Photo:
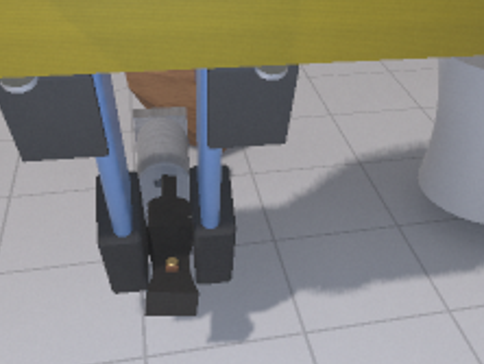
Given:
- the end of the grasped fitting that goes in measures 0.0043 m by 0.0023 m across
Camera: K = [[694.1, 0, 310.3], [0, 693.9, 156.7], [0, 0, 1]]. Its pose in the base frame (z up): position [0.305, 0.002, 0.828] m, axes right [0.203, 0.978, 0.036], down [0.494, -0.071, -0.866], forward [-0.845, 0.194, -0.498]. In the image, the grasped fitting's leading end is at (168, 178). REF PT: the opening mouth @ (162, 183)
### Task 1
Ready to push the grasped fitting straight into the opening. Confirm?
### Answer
No. Roll the grasped fitting 7.5° counterclockwise, as seen from its rear end. Shift the grasped fitting 2.1 mm left and 2.1 mm farther from the camera. Then guide it straight in.
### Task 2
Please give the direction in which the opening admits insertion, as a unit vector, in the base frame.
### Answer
[-1.00, 0.00, 0.00]
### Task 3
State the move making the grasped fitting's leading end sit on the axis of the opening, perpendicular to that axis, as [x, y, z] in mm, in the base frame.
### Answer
[0.0, -2.1, -2.0]
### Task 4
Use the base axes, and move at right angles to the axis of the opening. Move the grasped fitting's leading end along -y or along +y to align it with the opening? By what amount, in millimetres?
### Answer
-y, 2.1 mm
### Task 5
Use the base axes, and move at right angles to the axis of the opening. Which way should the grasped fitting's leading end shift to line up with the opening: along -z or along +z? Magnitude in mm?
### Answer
-z, 2.0 mm
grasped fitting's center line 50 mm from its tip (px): (171, 286)
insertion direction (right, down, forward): [-0.20, -0.49, 0.85]
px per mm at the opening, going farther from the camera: 2.8
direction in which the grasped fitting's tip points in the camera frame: [-0.19, -0.49, 0.85]
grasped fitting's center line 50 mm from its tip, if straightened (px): (175, 286)
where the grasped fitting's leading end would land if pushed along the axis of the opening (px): (168, 177)
